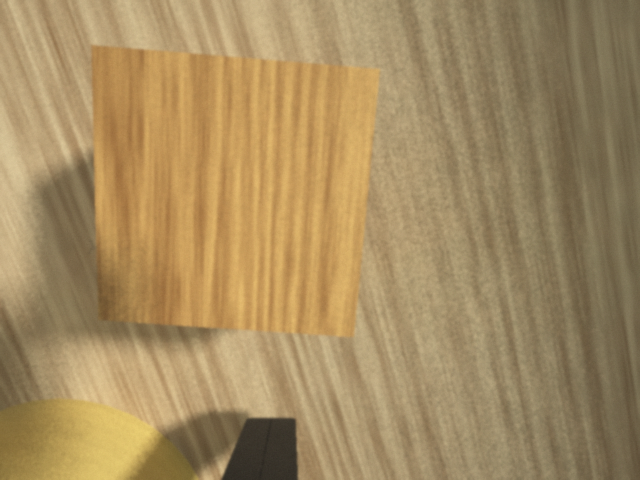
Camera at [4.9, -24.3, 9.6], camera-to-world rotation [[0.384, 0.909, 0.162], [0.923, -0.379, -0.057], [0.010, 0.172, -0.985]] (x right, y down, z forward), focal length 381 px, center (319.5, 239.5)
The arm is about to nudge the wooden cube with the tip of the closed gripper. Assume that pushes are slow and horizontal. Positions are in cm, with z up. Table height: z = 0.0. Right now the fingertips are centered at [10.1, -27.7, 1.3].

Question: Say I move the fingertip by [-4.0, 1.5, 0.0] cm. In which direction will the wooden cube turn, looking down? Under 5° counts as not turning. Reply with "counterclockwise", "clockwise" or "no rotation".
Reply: no rotation
